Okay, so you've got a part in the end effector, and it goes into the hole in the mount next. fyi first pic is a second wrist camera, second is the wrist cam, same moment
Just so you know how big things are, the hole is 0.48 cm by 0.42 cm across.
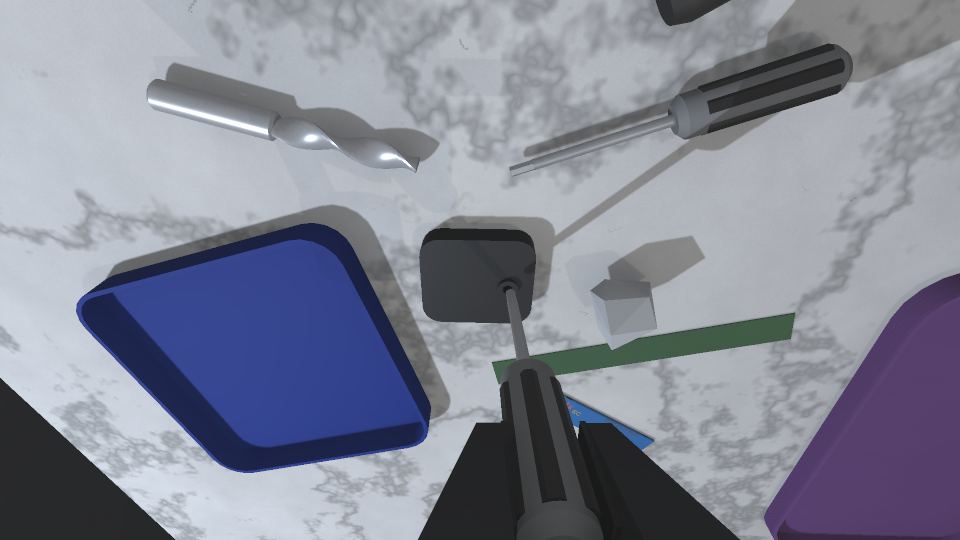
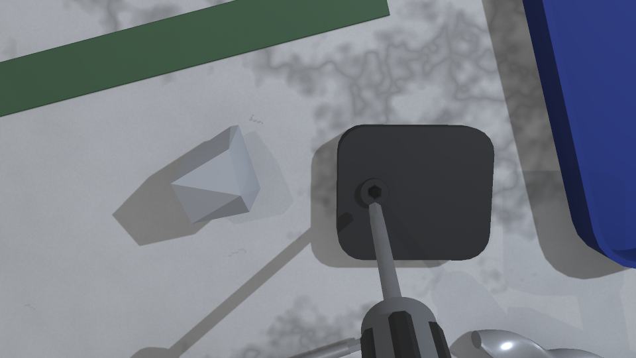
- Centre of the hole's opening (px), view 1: [507, 289]
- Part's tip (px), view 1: [510, 292]
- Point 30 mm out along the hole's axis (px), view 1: [510, 330]
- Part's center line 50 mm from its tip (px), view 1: [521, 349]
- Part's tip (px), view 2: [374, 208]
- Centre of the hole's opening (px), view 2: [374, 192]
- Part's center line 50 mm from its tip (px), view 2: [390, 285]
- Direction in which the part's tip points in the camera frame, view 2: [0.01, -0.36, 0.93]
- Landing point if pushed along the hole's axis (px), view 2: [372, 203]
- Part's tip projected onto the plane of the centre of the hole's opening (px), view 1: [509, 283]

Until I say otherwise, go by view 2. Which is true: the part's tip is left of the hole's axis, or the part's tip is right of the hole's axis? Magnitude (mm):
Left, 0.7 mm

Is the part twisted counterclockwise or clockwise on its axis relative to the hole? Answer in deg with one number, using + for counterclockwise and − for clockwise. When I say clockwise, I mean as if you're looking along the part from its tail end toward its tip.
0

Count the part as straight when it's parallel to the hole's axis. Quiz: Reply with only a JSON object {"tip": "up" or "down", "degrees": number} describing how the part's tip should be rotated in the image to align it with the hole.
{"tip": "down", "degrees": 11}

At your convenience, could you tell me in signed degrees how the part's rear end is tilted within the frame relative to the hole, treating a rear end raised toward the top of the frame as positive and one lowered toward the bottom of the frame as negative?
-11°

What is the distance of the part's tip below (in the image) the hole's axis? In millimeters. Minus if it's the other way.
3.8

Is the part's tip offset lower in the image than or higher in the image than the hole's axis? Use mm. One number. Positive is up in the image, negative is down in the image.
-3.8

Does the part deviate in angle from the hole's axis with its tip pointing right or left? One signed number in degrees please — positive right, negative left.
1
